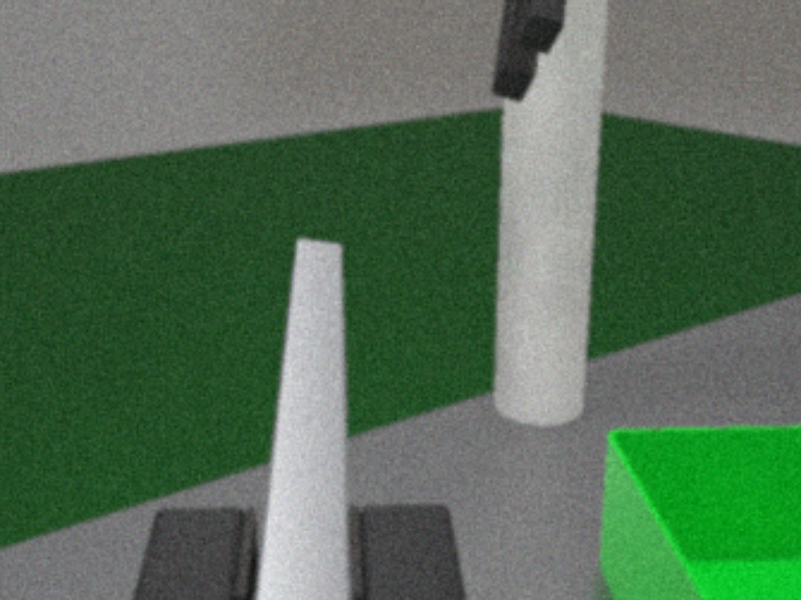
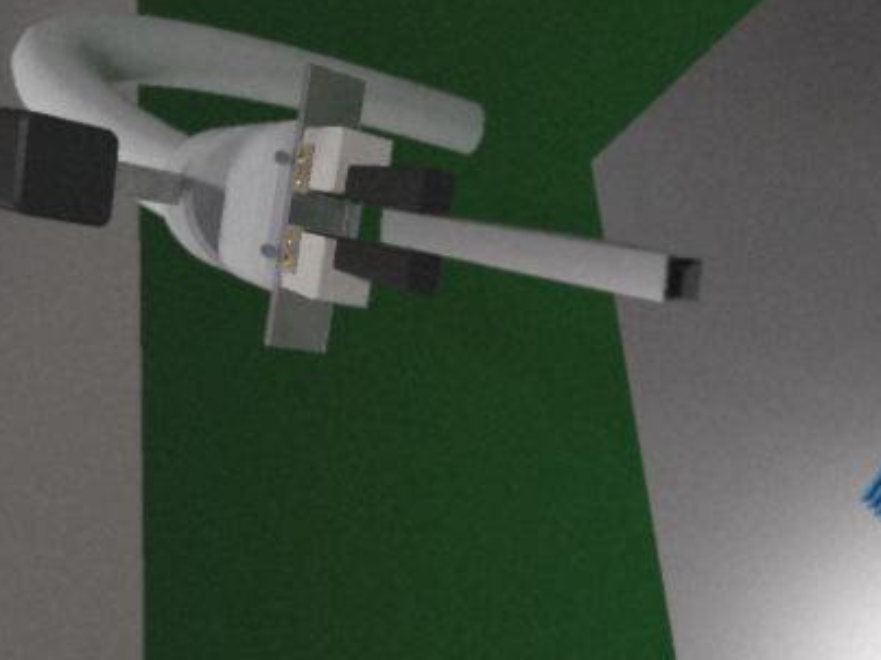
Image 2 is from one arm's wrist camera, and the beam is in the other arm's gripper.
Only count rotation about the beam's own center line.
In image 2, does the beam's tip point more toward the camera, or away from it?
toward
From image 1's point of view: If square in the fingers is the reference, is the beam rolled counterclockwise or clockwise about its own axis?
clockwise
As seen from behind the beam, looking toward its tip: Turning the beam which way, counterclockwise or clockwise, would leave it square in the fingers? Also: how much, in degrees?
8° counterclockwise
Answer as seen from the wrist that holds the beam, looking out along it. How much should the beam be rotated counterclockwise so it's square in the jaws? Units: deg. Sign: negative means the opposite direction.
8
